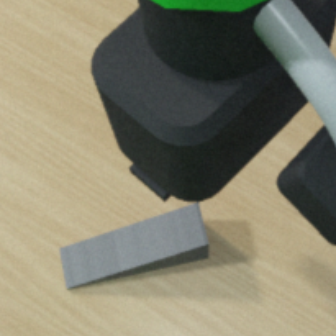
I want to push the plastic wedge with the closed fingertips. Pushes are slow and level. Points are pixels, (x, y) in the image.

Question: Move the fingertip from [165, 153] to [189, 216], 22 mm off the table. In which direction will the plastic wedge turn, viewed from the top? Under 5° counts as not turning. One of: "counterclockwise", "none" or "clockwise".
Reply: clockwise
